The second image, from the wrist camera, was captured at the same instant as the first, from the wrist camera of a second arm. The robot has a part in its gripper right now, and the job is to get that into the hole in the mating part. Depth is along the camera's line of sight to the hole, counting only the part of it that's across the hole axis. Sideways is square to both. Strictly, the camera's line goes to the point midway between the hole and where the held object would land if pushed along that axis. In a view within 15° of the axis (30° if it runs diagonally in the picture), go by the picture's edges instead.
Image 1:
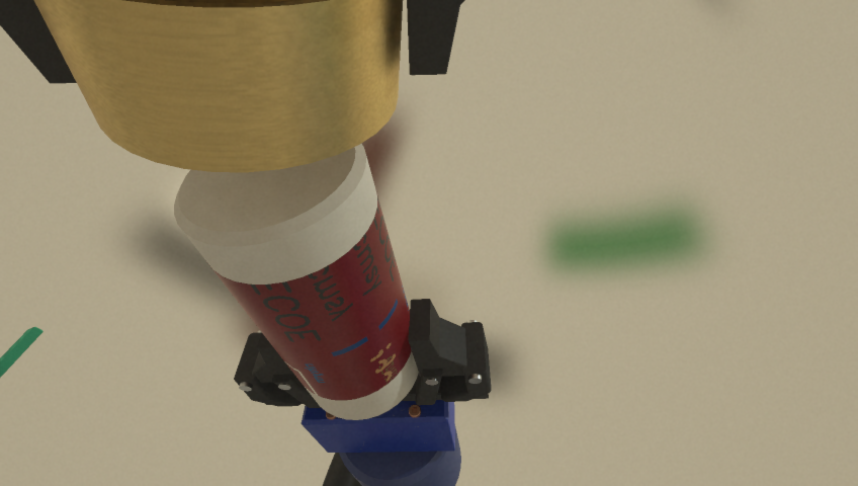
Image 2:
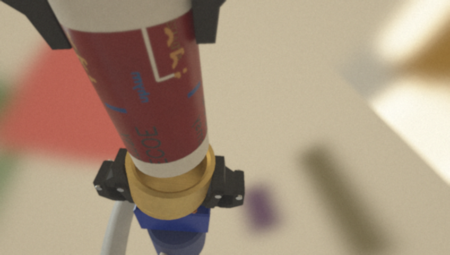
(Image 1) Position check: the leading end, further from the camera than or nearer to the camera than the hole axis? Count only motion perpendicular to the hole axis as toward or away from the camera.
nearer

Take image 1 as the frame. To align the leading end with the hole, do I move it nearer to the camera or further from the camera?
further

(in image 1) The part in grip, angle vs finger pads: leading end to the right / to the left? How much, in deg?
0°

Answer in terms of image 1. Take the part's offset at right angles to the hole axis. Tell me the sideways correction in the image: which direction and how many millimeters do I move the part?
Right, 1.3 mm

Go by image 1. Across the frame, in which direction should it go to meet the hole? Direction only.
right

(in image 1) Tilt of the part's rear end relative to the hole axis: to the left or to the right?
right

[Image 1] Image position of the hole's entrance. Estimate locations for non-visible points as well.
[258, 87]

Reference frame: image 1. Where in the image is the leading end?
[268, 168]

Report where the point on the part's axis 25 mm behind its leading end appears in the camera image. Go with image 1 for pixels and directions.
[305, 243]

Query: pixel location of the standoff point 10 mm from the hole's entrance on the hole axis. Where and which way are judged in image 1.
[267, 130]

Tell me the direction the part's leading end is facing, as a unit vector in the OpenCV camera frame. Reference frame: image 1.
[-0.13, -0.68, -0.73]

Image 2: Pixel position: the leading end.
[171, 146]

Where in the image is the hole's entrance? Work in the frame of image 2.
[172, 157]

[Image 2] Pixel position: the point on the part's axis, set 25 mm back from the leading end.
[162, 114]

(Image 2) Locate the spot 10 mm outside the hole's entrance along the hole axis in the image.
[172, 147]

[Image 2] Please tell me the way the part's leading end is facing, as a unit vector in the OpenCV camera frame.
[0.03, 0.70, 0.71]

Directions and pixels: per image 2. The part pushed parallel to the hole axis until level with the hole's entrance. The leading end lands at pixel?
[170, 163]

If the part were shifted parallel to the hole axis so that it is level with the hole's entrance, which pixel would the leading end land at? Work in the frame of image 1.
[253, 98]

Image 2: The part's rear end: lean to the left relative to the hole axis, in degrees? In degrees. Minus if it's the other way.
13

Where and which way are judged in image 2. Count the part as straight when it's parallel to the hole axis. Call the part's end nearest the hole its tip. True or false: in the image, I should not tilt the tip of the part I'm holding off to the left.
False
